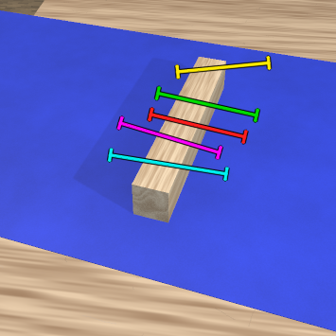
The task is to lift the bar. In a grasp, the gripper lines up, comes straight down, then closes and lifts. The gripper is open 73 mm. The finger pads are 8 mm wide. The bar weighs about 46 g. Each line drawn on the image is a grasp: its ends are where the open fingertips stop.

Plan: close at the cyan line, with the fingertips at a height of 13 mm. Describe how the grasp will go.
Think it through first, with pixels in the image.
Open fingertips: [110, 155] and [226, 173]
Way in: clear.
The fingers overlap it by 12 mm from their tips.
Width at the pads: 21 mm
Once gripped, the pads press on it about 5° from head-on.
Weight: about 46 g
Center of mass: [185, 127], 38 mm horizontally from the middle of where it's gripped
The pads can hold that.
Answer: It's held firmly, and lifts cleanly.
